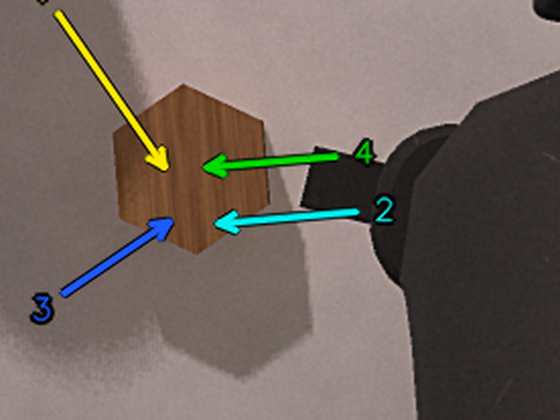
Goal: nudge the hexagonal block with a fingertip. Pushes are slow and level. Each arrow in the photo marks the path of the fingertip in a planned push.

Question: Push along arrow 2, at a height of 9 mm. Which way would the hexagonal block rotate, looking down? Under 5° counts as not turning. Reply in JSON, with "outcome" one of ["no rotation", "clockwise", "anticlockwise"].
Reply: {"outcome": "clockwise"}
